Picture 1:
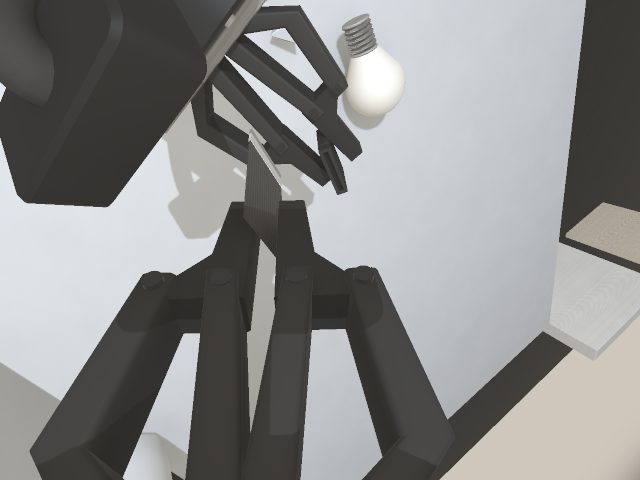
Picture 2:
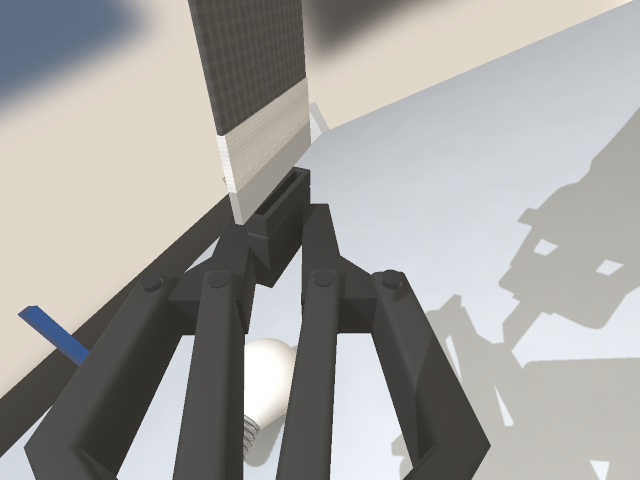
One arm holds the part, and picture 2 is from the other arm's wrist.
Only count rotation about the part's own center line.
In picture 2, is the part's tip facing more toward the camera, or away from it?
away
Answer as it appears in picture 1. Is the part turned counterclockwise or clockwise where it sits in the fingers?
counterclockwise
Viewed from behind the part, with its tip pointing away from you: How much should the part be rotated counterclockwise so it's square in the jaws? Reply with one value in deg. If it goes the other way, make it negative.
-26
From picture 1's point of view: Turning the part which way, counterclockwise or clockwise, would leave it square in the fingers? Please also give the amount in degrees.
clockwise, 26 deg
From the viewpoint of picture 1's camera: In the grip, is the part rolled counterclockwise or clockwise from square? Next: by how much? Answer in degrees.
counterclockwise, 26 deg
